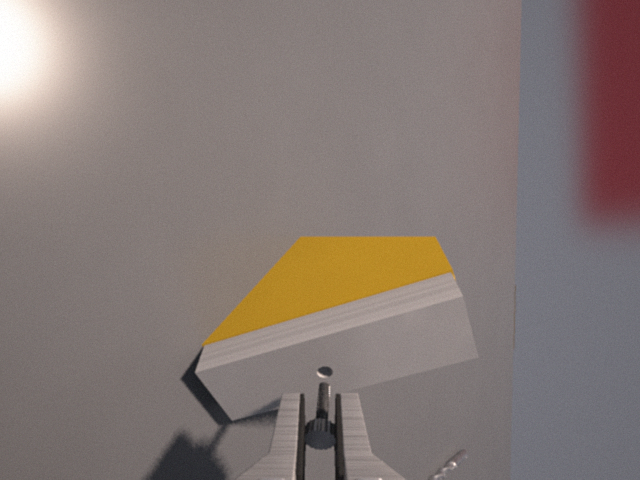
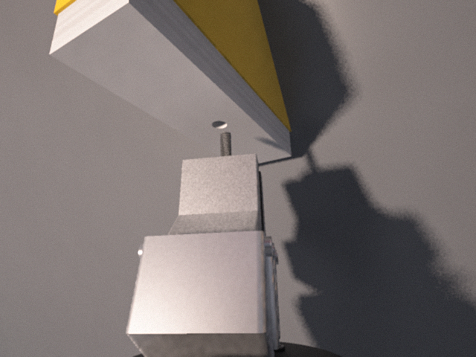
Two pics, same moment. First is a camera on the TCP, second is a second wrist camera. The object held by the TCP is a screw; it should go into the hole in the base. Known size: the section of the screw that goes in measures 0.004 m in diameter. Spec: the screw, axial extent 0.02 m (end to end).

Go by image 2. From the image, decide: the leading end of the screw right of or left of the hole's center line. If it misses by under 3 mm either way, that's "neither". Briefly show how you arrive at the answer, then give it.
Leading end at (225, 133), hole at (219, 124)
Gap along the axis ≈ 3.7 mm
Pushed straight in, it lands at (225, 124)
Its miss has a component of 6.3 px right
Scale that way ≈ 2.82 px/mm
Offset = 6.3 / 2.82 = 2.2 mm
Final answer: neither
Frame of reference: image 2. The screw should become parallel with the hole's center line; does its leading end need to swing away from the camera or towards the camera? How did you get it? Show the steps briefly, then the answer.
Leading end at (225, 133)
10 mm back along its center line: (226, 160)
If it were straight, that would be at (225, 160)
The difference has a component of 0.9 px away from the camera
At about 1.1 px/mm, that's 0.9 / 1.1 = 0.8 mm
Its rear end leans asin(0.8 / 10) = 5° that way, so its leading end points towards the camera
Final answer: Away
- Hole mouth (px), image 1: (325, 372)
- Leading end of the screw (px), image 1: (324, 385)
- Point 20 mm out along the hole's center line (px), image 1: (325, 425)
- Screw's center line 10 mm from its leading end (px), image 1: (322, 411)
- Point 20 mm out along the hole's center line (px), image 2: (219, 178)
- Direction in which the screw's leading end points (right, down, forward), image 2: [-0.03, -0.97, 0.24]
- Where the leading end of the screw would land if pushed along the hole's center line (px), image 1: (324, 376)
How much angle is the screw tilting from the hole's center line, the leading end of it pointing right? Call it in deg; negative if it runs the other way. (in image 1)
5
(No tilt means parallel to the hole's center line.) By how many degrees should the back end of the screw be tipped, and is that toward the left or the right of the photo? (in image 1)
5°, toward the right.
